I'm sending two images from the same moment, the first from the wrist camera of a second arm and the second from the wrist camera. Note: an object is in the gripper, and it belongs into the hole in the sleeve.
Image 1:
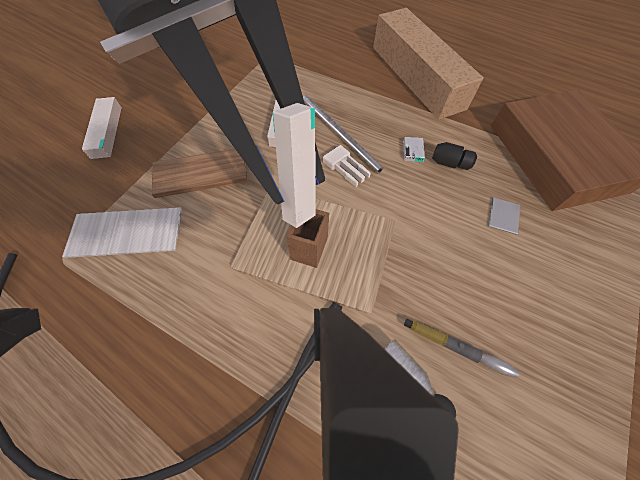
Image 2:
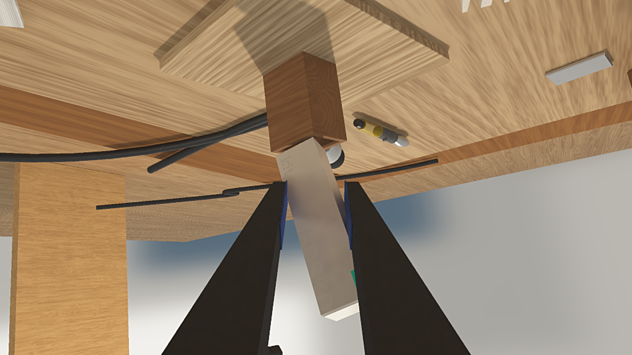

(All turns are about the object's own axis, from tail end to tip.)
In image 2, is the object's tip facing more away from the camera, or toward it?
Away
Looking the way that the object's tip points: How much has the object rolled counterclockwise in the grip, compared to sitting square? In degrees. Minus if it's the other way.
25
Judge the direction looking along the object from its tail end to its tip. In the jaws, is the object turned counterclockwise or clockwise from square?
Counterclockwise
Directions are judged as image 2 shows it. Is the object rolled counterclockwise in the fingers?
Yes
